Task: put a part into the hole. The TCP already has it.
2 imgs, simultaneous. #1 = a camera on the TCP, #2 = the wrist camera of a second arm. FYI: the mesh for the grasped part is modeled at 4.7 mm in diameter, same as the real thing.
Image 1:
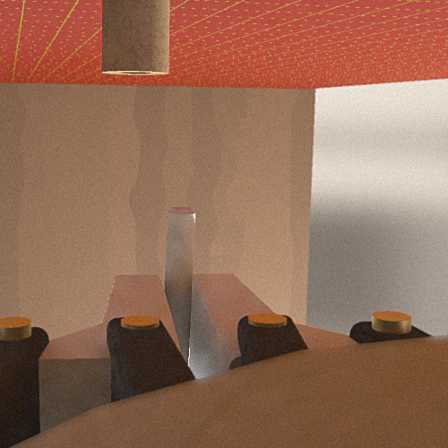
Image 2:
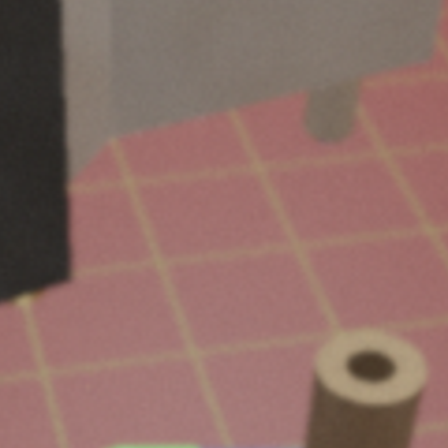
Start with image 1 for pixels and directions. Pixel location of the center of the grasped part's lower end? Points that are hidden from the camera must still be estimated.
(181, 208)
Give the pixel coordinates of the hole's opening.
(135, 72)
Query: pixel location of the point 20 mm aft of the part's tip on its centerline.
(176, 322)
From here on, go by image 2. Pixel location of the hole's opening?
(371, 366)
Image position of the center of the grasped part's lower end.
(327, 133)
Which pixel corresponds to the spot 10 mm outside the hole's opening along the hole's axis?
(385, 286)
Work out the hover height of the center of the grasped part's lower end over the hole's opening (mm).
22.6 mm
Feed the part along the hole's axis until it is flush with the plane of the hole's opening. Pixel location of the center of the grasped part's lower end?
(301, 329)
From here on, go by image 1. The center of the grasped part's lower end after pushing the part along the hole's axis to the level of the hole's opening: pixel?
(184, 72)
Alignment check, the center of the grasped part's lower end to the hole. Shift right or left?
left
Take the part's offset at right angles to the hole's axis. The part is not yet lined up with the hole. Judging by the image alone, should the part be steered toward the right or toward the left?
Toward the left
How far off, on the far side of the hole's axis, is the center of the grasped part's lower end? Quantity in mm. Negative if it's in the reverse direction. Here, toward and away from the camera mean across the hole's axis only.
-3.6
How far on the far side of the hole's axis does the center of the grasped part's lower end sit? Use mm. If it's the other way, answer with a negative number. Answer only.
-3.6
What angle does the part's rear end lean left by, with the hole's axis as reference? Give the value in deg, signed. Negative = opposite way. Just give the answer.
1
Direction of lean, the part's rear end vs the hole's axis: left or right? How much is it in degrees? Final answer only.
left, 1°
